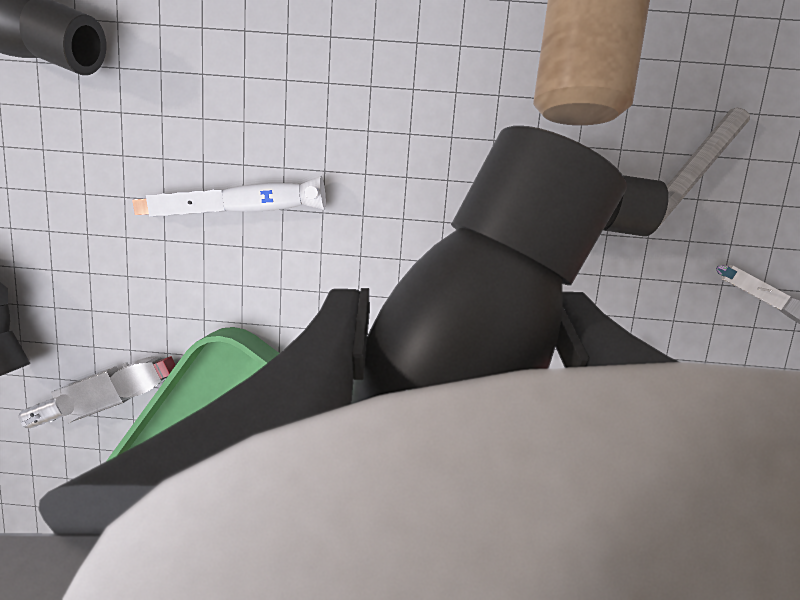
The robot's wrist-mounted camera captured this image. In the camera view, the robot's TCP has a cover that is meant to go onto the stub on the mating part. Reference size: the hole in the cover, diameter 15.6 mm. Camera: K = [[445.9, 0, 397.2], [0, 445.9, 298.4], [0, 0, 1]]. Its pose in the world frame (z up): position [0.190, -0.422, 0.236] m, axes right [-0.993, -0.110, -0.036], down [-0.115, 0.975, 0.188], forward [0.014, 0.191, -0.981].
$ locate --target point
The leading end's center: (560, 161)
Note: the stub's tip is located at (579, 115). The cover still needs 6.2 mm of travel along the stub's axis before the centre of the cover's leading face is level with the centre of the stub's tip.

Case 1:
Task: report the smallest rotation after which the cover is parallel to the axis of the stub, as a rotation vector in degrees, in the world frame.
[0, -2, 21]
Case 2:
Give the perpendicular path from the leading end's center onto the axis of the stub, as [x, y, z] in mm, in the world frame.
[-0.3, -0.4, 5.1]
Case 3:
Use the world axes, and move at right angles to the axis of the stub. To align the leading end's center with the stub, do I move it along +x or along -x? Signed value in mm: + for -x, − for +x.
+0.3
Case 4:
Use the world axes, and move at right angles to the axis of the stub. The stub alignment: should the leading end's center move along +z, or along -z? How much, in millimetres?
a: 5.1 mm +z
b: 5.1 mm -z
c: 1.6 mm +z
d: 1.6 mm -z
a
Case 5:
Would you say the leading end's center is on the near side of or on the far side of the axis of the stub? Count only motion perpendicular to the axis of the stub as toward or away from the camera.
Far side
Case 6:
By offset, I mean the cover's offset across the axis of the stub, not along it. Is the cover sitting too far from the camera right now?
Yes
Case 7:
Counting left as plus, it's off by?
1.8 mm
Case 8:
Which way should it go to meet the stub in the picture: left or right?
Right
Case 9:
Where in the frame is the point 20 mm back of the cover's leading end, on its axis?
(502, 266)
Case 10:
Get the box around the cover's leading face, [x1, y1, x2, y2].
[500, 124, 627, 194]
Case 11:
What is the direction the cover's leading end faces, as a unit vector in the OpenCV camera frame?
[0.47, -0.88, -0.11]
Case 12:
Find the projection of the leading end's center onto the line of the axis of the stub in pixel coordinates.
(573, 155)
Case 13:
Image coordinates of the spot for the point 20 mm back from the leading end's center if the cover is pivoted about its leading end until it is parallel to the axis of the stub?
(543, 278)
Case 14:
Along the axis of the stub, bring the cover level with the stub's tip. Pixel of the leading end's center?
(566, 124)
